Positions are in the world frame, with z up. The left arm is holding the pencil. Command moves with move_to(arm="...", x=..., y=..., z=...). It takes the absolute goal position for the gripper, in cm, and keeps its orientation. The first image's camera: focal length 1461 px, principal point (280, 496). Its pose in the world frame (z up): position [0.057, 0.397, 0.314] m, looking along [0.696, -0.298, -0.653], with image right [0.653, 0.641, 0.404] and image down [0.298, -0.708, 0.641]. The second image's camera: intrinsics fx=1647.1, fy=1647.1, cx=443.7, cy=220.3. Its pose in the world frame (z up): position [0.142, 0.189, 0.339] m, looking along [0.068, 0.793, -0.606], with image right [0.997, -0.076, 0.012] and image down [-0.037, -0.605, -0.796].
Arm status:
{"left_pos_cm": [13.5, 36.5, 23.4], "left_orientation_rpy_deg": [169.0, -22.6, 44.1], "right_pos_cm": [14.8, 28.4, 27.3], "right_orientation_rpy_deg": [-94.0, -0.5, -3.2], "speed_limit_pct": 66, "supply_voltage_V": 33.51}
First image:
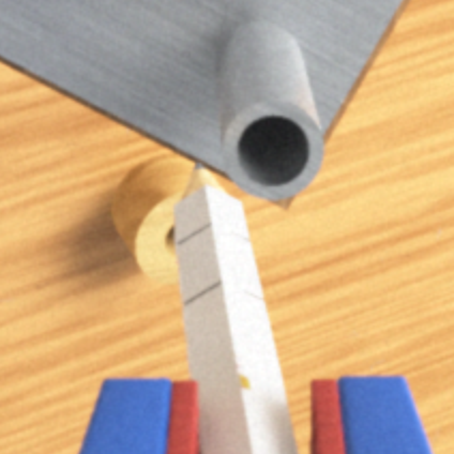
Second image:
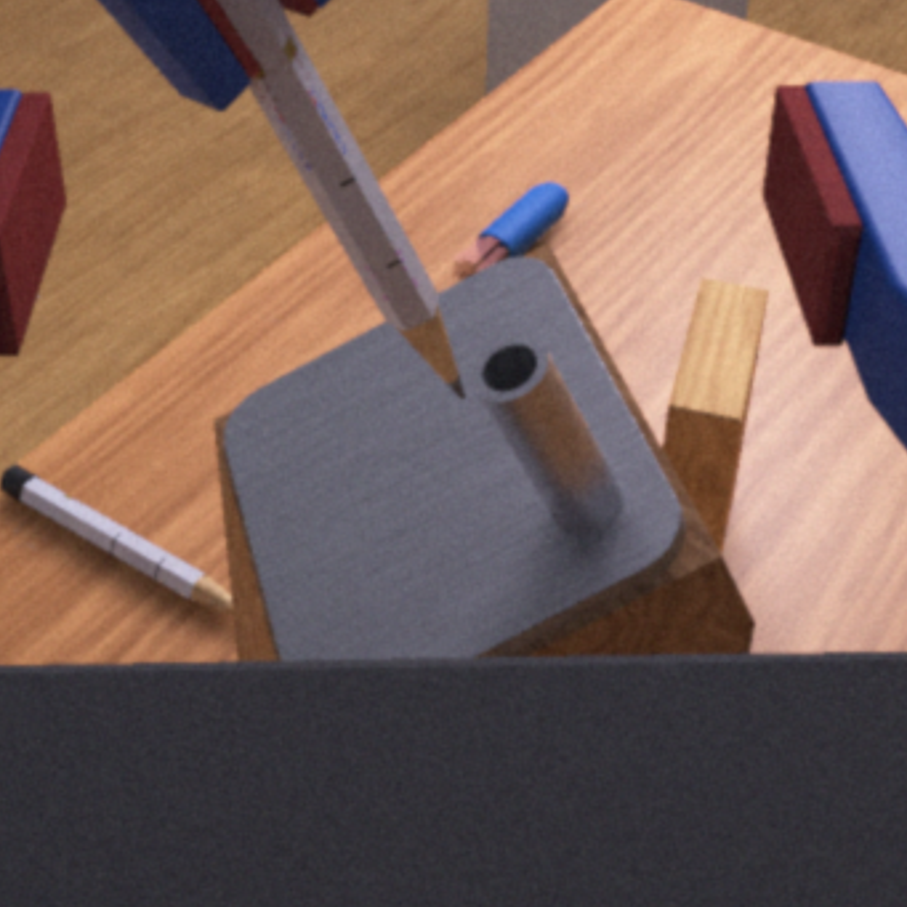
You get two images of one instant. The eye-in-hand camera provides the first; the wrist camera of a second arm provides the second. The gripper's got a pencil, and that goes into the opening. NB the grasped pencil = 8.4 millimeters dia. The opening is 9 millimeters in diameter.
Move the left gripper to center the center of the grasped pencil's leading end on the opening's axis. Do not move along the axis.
move_to(arm="left", x=14.1, y=37.1, z=23.7)

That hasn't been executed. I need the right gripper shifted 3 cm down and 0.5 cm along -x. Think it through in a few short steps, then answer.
Now at [14.8, 28.4, 27.3]
Move by [-0.5, 0.0, -3.0]
x: 14.8 - 0.5 = 14.3
y: 28.4 + 0.0 = 28.4
z: 27.3 - 3.0 = 24.3
Answer: move_to(arm="right", x=14.3, y=28.4, z=24.3)
